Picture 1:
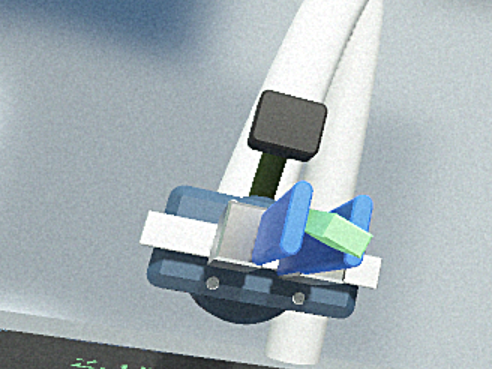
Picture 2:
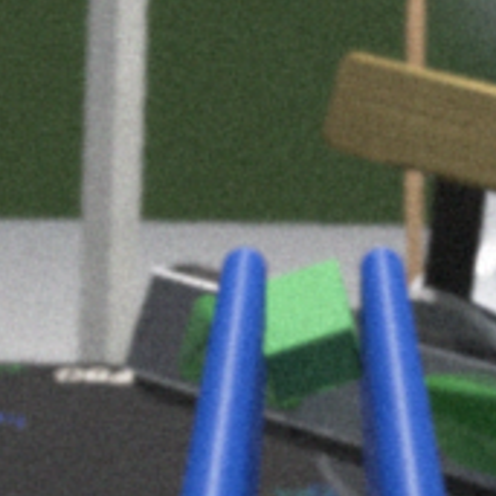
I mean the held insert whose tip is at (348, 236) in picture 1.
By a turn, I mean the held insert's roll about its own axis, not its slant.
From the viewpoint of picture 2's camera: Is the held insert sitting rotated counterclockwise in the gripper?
Yes

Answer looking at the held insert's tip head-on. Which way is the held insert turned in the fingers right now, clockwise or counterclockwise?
Clockwise

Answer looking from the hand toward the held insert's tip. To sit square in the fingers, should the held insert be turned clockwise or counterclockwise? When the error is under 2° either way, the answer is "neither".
Clockwise

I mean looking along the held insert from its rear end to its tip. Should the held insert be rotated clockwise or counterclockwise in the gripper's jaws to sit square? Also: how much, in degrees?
17° clockwise
